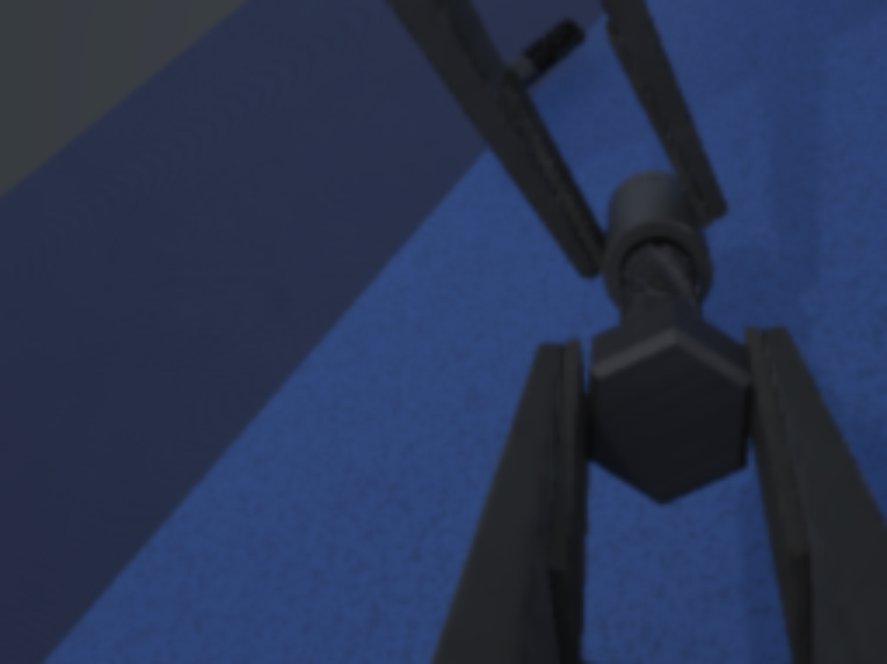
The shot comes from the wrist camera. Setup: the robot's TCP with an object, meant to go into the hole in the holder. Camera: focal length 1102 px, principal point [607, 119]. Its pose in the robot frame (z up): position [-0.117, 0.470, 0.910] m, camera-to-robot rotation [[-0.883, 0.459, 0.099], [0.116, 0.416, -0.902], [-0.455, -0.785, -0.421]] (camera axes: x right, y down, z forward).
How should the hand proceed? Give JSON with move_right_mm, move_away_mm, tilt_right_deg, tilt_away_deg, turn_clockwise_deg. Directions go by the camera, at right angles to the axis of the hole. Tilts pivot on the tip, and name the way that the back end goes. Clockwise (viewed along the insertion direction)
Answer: {"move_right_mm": 0.0, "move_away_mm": 0.0, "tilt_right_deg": 0, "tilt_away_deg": 0, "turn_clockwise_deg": 0}

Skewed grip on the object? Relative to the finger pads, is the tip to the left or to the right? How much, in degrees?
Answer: 0 degrees

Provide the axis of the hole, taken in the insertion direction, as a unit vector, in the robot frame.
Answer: [0.00, -0.96, -0.29]

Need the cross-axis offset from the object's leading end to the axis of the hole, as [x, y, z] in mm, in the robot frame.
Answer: [0.0, 0.0, 0.0]
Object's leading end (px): [658, 279]
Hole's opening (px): [657, 273]
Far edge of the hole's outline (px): [660, 310]
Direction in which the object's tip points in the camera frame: [0.02, -0.17, 0.99]
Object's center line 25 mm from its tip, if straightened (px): [662, 336]
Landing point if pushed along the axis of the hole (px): [657, 273]
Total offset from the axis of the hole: 0.0 mm
